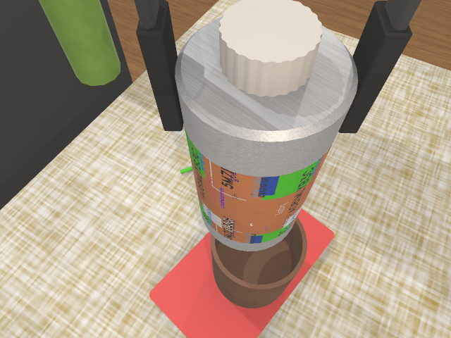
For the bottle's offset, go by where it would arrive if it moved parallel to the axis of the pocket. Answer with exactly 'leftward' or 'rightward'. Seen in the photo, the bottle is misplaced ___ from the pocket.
leftward
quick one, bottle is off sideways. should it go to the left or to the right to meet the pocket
to the right
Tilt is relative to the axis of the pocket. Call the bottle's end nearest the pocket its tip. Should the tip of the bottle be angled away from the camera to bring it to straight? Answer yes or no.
no
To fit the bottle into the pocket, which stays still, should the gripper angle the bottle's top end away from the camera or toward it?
Angle the top end 2 degrees away from the camera.
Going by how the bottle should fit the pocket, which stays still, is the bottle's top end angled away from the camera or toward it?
The top end is angled 2 degrees toward the camera.
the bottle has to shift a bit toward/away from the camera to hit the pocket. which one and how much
toward, 6.6 mm
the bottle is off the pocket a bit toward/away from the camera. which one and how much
away, 6.6 mm
